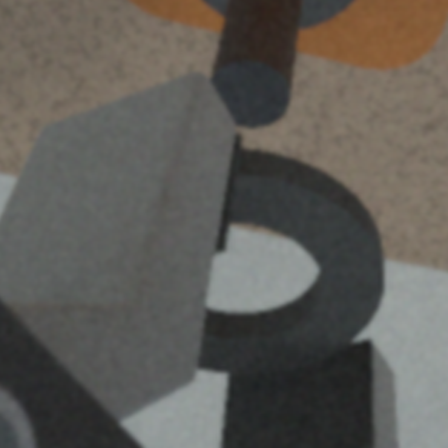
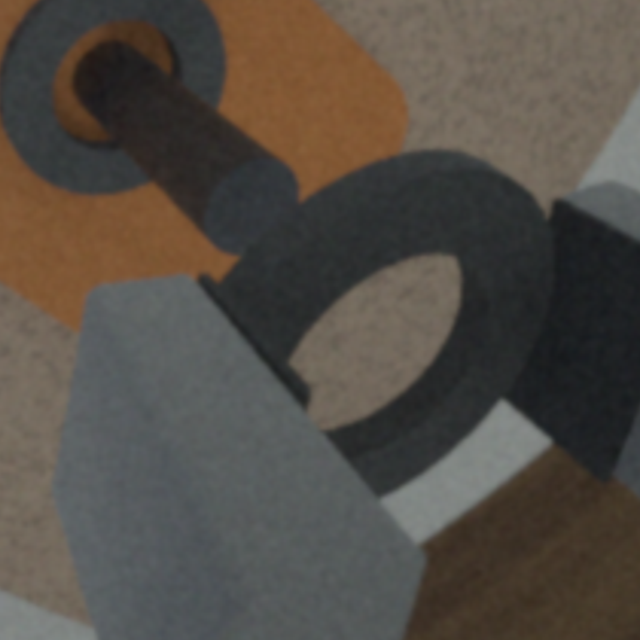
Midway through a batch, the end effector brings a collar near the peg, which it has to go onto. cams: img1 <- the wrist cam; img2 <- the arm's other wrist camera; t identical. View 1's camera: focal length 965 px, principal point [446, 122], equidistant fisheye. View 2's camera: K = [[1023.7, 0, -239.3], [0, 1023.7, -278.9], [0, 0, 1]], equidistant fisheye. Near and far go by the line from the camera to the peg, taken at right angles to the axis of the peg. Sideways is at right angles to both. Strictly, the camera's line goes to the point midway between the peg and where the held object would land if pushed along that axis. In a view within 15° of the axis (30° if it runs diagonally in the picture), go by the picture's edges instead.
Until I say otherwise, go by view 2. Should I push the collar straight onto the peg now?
No. Swing the collar's tail end 3° toward the top of the picture, pivoting on its leading end. Then guide it straight on.
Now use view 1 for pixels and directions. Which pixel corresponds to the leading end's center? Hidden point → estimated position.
[236, 257]
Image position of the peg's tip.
[249, 95]
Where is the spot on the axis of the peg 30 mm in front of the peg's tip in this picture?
[222, 268]
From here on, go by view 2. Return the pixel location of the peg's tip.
[253, 207]
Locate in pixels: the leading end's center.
[362, 336]
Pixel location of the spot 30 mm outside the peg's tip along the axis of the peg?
[420, 357]
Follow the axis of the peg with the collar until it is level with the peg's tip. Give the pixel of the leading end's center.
[227, 208]
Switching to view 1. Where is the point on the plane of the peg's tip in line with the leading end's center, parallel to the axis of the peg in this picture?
[256, 113]
